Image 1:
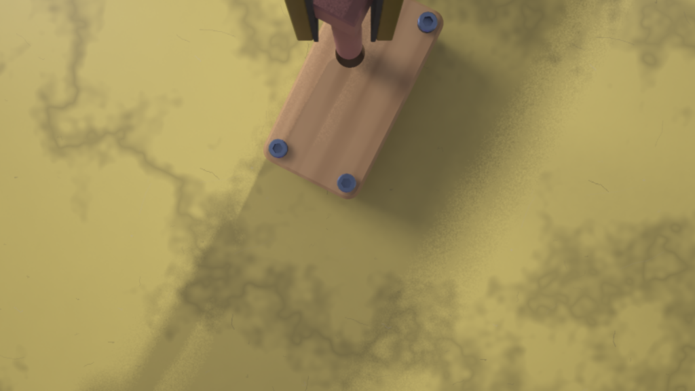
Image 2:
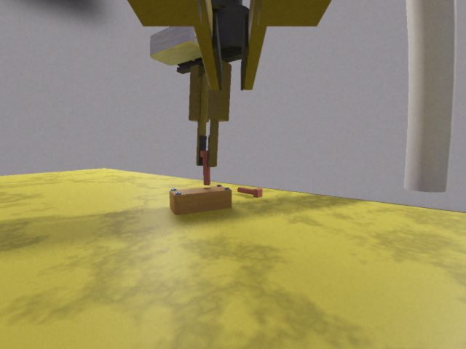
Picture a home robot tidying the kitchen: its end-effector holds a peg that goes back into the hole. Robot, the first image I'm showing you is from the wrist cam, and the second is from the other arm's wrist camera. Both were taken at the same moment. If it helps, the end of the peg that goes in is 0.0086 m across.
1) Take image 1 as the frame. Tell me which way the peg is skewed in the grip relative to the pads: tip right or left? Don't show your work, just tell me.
Right
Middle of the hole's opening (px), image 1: x=350, y=52
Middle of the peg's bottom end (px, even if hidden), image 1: x=349, y=46
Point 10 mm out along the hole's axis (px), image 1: x=349, y=43
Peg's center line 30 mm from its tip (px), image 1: x=345, y=12
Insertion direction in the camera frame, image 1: [0.04, -0.06, 1.00]
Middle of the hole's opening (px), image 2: x=206, y=188
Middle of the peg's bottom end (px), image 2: x=207, y=185
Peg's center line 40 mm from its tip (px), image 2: x=206, y=153
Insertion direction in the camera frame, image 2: [0.01, 0.99, 0.12]
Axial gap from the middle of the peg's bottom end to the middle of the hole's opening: 4.4 mm
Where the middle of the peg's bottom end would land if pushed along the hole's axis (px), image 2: x=207, y=188
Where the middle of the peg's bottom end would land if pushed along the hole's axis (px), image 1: x=349, y=50
